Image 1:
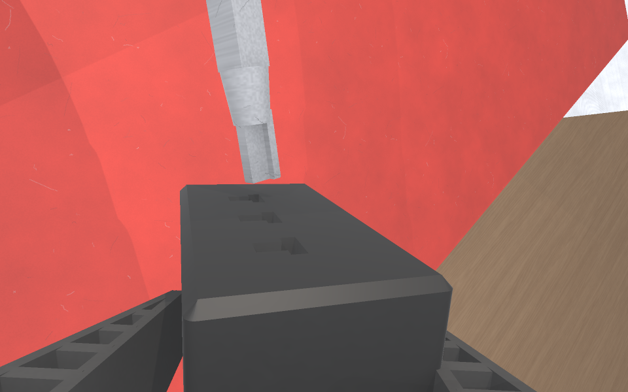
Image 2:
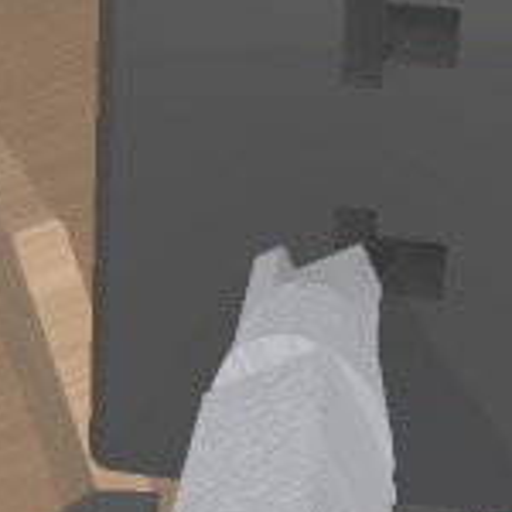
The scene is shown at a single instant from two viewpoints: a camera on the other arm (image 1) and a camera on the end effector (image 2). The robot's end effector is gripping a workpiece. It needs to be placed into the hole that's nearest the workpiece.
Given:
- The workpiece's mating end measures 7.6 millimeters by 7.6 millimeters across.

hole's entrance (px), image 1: [245, 198]
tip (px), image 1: [260, 179]
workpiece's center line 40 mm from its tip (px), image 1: [235, 14]
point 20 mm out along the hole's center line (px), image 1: [247, 120]
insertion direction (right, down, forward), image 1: [-0.06, 0.97, 0.22]
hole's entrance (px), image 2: [388, 266]
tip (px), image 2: [324, 281]
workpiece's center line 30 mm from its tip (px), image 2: [298, 458]
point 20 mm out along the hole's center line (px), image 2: [329, 362]
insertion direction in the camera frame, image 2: [0.18, -0.19, 0.96]
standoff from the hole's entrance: 5.0 mm
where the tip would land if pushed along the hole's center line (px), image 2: [338, 260]
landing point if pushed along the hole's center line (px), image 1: [260, 198]
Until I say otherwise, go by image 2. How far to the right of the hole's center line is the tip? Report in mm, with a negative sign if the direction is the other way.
-3.8
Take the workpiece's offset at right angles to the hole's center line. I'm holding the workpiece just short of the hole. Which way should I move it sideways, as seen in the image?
Right.
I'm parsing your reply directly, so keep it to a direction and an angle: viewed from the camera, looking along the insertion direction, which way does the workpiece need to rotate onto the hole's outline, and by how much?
clockwise 26°
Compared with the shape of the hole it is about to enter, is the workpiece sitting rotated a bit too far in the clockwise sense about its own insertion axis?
No
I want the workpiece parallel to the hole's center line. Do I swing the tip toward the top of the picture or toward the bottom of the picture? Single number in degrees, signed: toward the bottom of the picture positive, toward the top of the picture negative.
1
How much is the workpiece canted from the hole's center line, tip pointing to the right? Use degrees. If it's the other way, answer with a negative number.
-10
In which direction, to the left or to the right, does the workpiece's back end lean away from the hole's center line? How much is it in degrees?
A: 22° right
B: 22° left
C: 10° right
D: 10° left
C
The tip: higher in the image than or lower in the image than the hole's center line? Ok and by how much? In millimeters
higher, 0.3 mm
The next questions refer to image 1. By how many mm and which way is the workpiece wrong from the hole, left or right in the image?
3.8 mm right
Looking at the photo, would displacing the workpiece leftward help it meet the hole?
Yes
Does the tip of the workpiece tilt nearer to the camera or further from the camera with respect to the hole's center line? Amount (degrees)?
further, 1°
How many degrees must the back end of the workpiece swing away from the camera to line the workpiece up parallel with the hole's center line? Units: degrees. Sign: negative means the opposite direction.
1
